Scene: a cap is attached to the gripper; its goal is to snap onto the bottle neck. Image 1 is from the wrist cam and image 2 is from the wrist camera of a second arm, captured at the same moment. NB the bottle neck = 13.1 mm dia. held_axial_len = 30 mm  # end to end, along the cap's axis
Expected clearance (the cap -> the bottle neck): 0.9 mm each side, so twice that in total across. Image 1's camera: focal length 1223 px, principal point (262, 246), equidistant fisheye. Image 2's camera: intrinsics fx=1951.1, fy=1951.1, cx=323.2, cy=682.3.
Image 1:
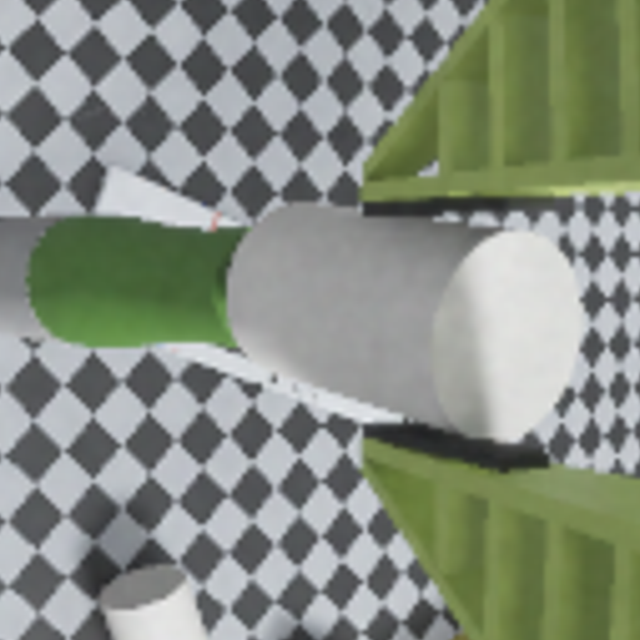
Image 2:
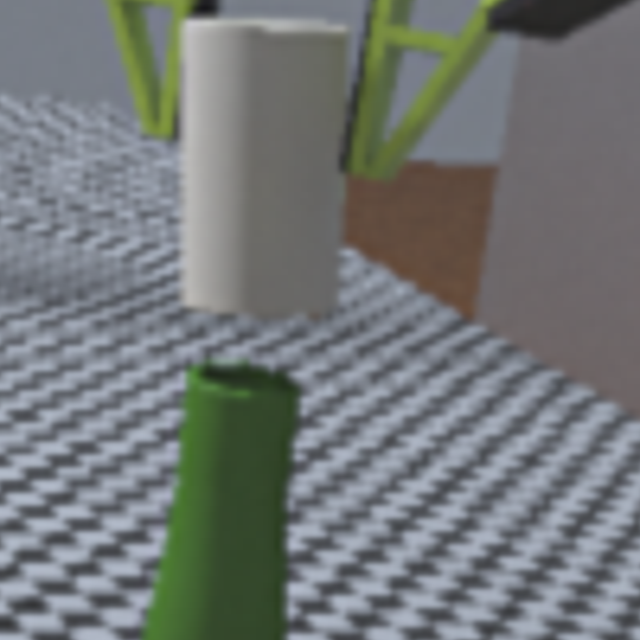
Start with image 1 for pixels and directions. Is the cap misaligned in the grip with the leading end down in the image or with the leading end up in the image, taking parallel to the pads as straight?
Up
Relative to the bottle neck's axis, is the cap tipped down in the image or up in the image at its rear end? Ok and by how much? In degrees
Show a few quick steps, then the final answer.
Leading end at (298, 289)
20 mm back along its center line: (432, 320)
If it were straight, that would be at (439, 295)
The difference has a component of 25.2 px down in the image
At about 11.48 px/mm, that's 25.2 / 11.48 = 2.2 mm
Its rear end leans asin(2.2 / 20) = 6° that way, so its leading end points up in the image
So: 6° down
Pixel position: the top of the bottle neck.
(266, 288)
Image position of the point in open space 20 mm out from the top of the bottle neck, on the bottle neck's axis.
(393, 294)
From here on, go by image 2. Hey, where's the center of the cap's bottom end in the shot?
(260, 305)
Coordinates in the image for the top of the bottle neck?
(244, 377)
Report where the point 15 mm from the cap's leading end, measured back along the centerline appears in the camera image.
(264, 165)
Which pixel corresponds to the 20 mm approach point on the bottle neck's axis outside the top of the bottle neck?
(264, 197)
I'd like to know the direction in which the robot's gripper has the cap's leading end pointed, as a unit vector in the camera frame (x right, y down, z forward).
[-0.03, 0.94, 0.35]
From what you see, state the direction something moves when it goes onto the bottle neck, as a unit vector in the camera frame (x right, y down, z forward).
[-0.12, 0.90, 0.41]
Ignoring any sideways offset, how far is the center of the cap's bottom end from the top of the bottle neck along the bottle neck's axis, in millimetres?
8.0 mm
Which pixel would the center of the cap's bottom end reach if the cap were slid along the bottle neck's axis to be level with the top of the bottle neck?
(252, 374)
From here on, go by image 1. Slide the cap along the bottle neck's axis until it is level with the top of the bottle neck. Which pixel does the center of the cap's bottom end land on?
(251, 286)
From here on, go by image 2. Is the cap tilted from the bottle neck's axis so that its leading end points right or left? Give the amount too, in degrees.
5° right
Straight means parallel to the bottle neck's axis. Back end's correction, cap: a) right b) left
a
